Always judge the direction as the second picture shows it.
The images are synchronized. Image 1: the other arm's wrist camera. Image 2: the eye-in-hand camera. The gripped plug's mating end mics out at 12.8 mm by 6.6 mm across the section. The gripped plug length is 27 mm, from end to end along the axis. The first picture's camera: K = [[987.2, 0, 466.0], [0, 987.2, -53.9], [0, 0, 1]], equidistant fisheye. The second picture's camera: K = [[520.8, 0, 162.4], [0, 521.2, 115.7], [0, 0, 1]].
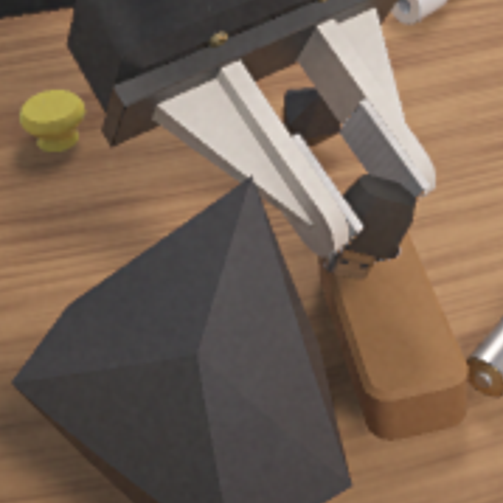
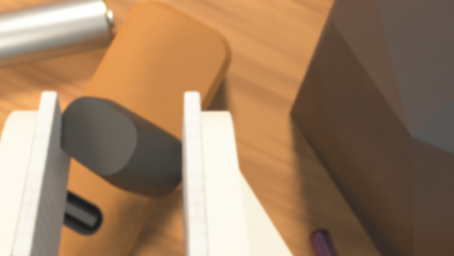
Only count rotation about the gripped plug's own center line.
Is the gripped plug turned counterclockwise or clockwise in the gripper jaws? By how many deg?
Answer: 33° clockwise
